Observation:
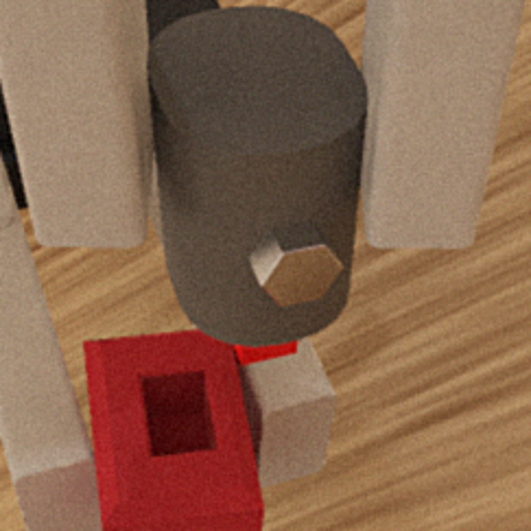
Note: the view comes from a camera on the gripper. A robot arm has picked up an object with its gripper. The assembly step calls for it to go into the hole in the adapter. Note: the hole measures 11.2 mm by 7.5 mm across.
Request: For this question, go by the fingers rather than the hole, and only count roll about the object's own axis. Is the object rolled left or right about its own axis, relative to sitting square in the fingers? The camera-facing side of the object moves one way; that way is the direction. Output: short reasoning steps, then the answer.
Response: Across its leading end, its midline runs from (230, 334) to (282, 323)
Square in the fingers, that would run from (229, 329) to (283, 329)
So it's rolled about 17° right
Answer: right

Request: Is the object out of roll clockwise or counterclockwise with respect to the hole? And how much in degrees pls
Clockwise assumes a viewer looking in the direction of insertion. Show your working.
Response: Across its leading end, its midline runs from (230, 334) to (282, 323)
Matched to the hole, that would run from (229, 332) to (282, 325)
So it's rolled about 7° counterclockwise
Answer: counterclockwise, 7°

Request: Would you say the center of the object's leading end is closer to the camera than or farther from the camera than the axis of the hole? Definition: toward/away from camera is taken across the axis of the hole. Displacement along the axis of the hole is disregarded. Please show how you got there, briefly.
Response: Leading end at (256, 329), hole at (178, 410)
Gap along the axis ≈ 8.7 mm
Pushed straight in, it lands at (253, 374)
Its miss has a component of 38.0 px farther from the camera
Scale that way ≈ 6.96 px/mm
Offset = 38.0 / 6.96 = 5.5 mm
Answer: farther

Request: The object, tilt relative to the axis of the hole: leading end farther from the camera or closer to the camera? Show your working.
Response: If it were straight, the object would be seen about 38° from end-on
It's seen about 43° from end-on
Its tail end leans 43 - 38 = 5° farther from the camera, so its leading end points closer to the camera
Answer: closer

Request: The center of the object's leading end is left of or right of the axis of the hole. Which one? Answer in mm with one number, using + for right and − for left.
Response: +8.7

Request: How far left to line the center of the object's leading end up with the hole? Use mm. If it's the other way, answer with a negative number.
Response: +8.7

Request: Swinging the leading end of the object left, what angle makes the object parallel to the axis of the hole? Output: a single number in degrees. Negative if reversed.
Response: +3

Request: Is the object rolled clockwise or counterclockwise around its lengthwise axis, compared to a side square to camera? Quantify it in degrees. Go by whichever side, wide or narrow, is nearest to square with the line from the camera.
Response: counterclockwise, 17°

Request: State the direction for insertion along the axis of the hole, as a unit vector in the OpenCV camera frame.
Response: [-0.07, 0.55, 0.84]

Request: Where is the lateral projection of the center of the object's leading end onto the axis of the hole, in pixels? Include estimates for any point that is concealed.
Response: (177, 366)

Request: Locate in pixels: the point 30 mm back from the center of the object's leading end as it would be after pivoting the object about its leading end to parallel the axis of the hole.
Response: (270, 121)
